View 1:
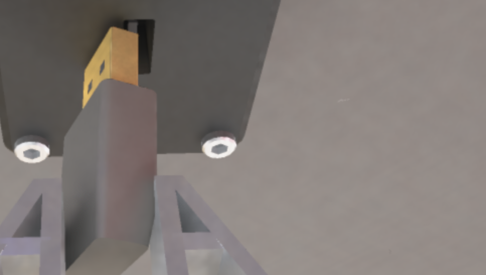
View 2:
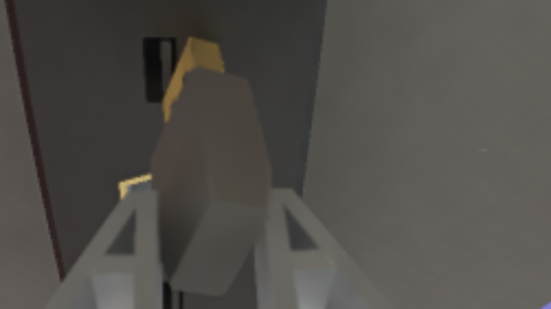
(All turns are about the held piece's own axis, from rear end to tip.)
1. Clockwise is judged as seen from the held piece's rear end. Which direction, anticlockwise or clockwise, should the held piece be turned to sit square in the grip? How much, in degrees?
Anticlockwise, 21°

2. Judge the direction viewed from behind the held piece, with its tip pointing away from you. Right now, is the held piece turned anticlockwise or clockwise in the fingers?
Clockwise

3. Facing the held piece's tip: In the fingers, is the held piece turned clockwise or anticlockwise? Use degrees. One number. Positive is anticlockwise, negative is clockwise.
+21
